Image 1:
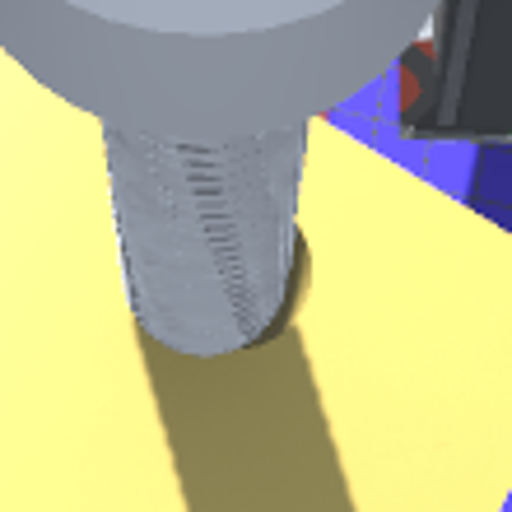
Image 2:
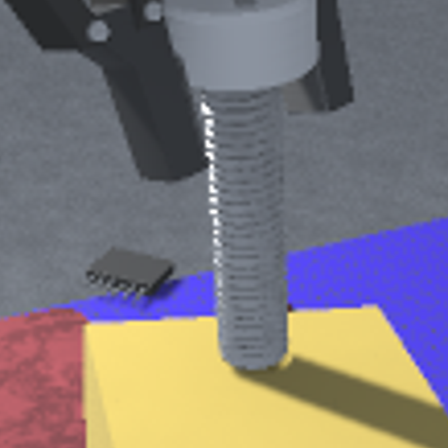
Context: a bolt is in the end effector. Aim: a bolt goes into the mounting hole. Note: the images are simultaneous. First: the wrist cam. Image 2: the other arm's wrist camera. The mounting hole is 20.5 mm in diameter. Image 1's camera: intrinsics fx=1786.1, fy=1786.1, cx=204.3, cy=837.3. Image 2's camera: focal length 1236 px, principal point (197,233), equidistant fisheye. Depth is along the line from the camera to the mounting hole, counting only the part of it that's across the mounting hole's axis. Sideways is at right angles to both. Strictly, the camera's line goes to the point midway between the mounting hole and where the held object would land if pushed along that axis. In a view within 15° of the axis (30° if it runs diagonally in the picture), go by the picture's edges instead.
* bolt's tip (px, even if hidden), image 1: (204,277)
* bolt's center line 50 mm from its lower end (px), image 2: (246,193)
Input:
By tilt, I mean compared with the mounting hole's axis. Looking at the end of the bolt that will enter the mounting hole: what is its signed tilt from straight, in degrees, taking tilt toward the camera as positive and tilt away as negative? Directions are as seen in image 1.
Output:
-5°
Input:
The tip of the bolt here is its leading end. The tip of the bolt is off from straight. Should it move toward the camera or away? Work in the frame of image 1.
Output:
toward
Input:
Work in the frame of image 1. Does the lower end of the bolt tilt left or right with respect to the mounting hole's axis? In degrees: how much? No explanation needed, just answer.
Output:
right, 8°
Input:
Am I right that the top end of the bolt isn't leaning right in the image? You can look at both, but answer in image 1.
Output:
Yes
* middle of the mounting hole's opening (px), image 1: (230,267)
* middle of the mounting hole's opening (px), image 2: (256,353)
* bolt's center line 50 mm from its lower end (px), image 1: (204,100)
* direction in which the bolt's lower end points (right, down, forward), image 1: [0.00, 0.01, 1.00]
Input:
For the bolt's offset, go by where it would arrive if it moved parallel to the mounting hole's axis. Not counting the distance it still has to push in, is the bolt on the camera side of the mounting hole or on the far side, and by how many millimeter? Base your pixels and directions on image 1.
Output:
On the camera side, 4.3 mm.
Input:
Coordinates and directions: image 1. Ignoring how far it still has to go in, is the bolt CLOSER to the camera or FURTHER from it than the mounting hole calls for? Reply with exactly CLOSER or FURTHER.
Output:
CLOSER
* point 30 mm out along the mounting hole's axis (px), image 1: (278,169)
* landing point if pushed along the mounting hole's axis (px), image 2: (252,362)
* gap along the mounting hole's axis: 0.0043 m
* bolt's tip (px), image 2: (253,348)
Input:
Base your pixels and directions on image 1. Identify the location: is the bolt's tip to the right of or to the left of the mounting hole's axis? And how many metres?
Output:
left, 0.0023 m
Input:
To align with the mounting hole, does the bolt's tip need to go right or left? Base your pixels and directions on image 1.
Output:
right
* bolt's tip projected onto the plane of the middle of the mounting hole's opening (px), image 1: (199,289)
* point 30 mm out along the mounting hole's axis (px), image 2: (263,258)
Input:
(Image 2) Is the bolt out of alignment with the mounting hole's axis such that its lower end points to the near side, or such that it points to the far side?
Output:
far side
